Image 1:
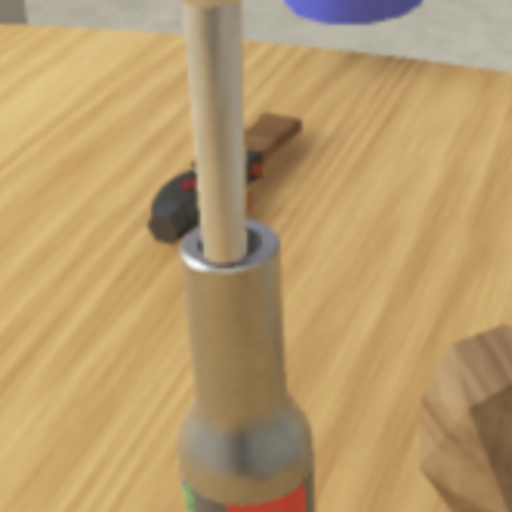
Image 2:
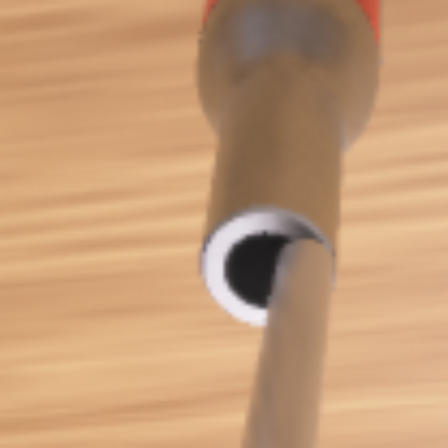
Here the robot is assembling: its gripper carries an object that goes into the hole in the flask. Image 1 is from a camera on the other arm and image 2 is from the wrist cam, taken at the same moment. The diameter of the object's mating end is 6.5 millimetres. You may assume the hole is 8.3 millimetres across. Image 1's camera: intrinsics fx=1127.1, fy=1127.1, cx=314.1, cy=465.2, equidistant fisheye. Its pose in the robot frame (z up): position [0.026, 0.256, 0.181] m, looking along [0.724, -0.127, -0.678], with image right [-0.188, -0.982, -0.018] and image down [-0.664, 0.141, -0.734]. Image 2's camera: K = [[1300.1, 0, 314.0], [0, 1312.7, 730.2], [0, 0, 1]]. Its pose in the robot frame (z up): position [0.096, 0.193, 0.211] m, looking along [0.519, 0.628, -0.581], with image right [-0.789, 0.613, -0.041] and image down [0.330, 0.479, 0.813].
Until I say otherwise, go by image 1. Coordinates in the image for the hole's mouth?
(229, 242)
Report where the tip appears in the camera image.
(225, 252)
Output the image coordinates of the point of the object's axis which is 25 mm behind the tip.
(215, 60)
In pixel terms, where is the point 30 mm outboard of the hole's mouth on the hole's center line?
(214, 18)
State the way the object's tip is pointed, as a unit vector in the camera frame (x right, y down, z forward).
[0.01, 0.76, 0.65]
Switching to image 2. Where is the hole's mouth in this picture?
(268, 271)
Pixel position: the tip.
(306, 264)
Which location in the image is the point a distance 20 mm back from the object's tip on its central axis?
(284, 414)
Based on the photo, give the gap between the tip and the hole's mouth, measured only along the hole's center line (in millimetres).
1 mm
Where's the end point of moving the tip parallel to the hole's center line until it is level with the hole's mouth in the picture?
(306, 258)
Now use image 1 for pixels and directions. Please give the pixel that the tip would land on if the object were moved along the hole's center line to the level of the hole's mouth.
(225, 258)
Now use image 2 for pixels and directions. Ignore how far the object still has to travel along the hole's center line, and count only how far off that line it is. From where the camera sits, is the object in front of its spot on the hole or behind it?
in front
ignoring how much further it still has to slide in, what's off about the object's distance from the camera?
it's too close
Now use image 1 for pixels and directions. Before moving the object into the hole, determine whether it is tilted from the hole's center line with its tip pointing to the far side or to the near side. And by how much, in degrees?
near side, 2.5°
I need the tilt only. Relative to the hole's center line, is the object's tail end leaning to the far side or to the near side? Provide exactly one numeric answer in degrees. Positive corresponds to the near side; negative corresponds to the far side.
-2.5
